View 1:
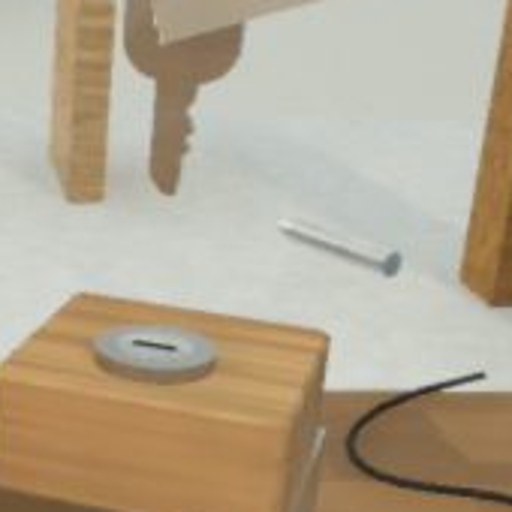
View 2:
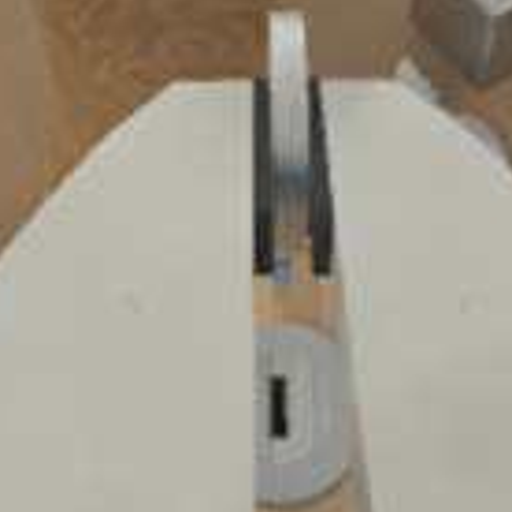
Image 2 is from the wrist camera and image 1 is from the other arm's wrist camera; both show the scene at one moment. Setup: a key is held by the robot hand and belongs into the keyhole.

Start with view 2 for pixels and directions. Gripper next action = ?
It's lined up and straight, so guide it straight in.
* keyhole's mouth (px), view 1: [154, 345]
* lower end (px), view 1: [169, 194]
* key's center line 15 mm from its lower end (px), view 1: [177, 101]
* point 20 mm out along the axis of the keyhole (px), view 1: [164, 231]
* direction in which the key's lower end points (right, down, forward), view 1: [-0.05, 0.93, 0.37]
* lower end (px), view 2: [280, 293]
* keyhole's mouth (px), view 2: [278, 406]
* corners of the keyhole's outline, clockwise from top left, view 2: [268, 375], [287, 375], [289, 439], [269, 439]
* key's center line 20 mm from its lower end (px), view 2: [284, 181]
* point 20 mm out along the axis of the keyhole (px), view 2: [280, 322]
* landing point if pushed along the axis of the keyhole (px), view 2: [278, 408]
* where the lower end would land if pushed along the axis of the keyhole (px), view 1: [156, 345]
